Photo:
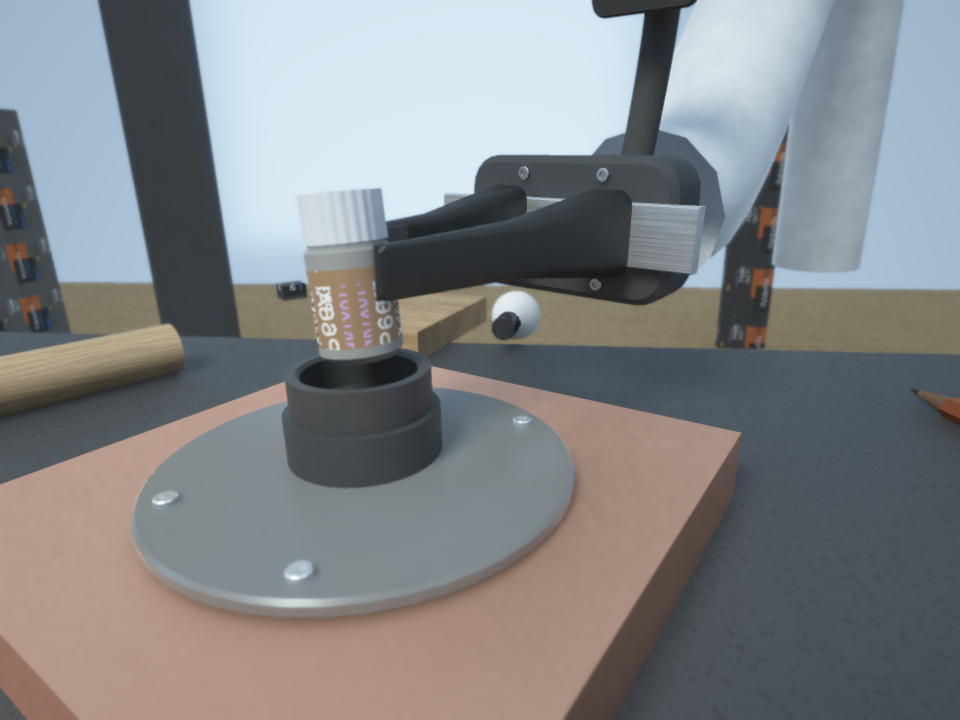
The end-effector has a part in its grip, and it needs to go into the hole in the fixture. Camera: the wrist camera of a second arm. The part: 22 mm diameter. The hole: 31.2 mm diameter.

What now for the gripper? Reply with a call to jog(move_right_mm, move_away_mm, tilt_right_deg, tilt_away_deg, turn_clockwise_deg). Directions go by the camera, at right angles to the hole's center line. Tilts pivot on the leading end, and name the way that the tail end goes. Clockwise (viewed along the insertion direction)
jog(-1.4, -0.4, 3, -4, 0)
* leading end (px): (363, 355)
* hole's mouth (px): (359, 367)
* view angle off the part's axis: 76.7°
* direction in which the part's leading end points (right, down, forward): [0.09, 0.96, 0.26]
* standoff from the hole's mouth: 3 mm
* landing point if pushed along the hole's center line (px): (364, 366)
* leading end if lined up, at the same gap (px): (358, 356)
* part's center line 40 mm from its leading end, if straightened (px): (349, 200)
